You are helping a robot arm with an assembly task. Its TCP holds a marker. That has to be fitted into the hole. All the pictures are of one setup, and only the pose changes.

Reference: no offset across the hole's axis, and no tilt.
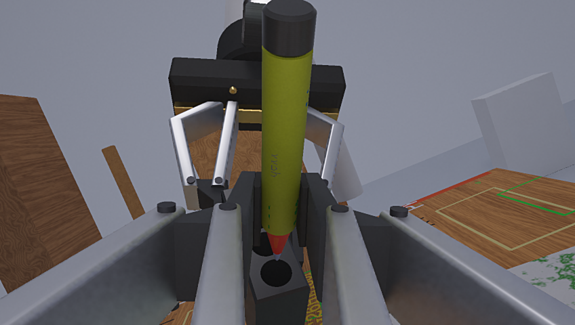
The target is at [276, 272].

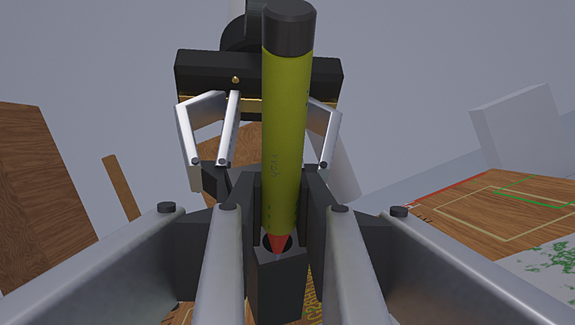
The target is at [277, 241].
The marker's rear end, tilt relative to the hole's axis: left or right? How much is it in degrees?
0 degrees

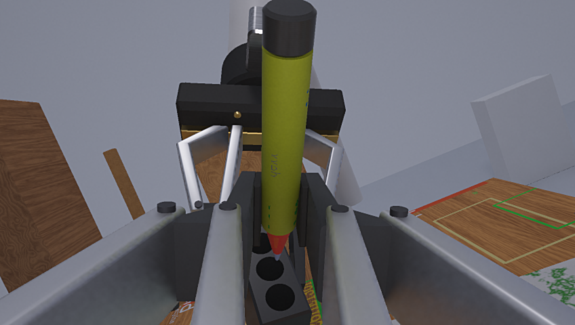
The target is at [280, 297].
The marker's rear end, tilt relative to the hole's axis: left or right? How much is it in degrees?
0 degrees

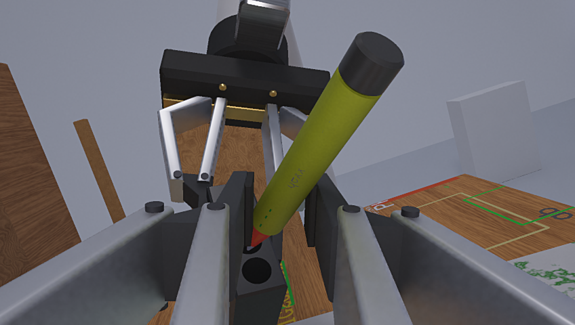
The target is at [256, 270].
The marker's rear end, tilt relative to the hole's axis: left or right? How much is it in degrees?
Right, 14 degrees

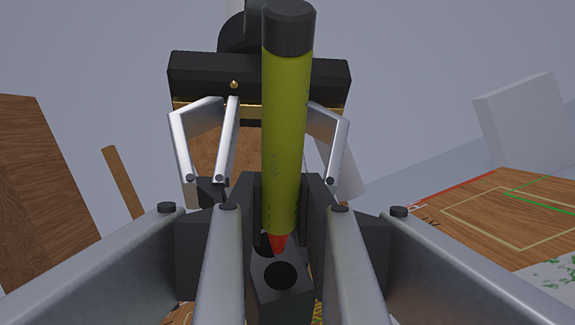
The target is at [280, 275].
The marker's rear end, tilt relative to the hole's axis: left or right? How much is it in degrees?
0 degrees

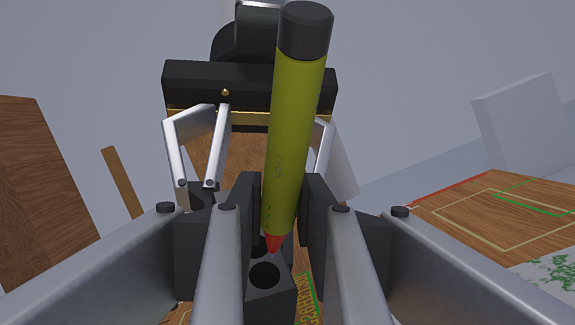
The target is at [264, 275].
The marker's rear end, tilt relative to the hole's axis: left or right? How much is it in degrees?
Right, 4 degrees

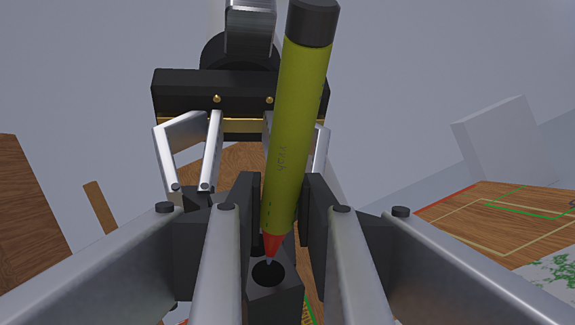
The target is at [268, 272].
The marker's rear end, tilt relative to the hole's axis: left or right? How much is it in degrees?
Right, 6 degrees

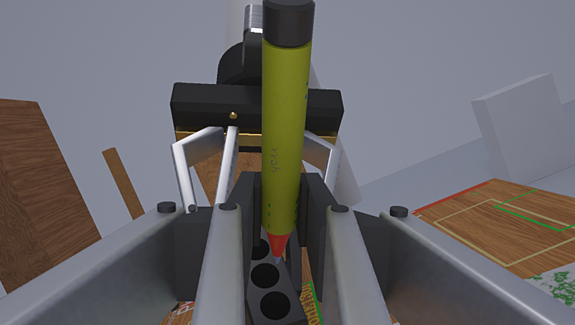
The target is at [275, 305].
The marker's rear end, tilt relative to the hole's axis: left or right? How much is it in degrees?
0 degrees
